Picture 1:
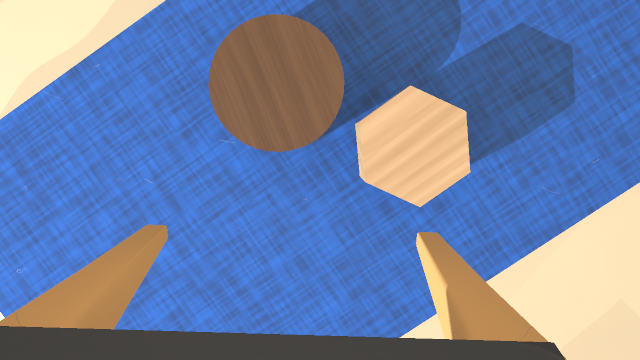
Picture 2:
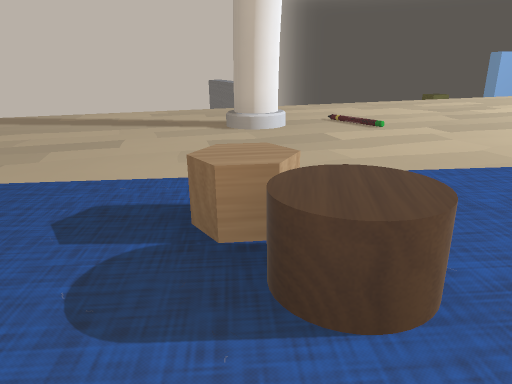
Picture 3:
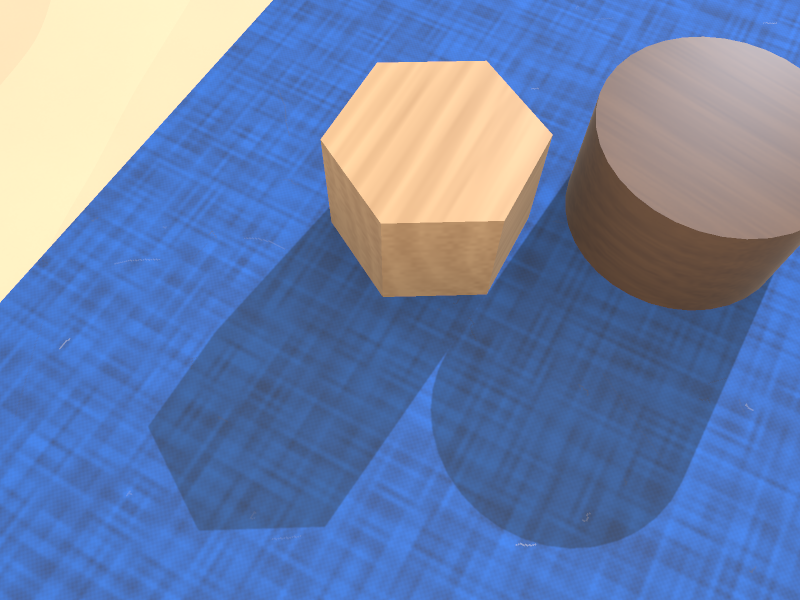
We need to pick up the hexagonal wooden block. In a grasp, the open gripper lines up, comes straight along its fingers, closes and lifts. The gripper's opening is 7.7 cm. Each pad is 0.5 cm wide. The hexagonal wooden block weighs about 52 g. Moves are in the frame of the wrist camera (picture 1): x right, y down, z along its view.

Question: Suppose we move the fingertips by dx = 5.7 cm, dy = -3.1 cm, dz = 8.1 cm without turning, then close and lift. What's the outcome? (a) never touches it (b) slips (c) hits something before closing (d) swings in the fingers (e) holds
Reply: a

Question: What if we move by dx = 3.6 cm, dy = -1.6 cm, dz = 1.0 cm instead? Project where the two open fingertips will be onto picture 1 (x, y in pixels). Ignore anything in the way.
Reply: [287, 180] and [521, 186]

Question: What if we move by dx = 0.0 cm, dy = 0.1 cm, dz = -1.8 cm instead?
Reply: [146, 244] and [430, 252]

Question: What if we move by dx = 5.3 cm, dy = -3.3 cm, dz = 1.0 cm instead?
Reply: [338, 128] and [572, 133]

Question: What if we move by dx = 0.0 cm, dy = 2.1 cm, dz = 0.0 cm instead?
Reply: [167, 301] and [416, 308]
